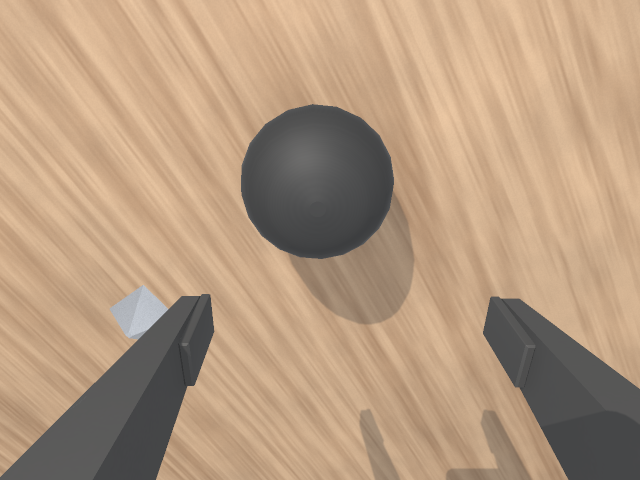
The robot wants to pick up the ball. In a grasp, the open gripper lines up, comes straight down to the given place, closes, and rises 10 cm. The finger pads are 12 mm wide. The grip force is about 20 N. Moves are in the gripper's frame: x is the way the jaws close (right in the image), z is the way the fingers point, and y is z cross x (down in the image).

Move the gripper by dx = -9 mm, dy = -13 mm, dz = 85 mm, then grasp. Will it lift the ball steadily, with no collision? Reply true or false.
true

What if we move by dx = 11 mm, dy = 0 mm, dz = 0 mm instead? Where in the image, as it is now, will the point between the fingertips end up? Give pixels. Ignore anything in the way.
[389, 313]
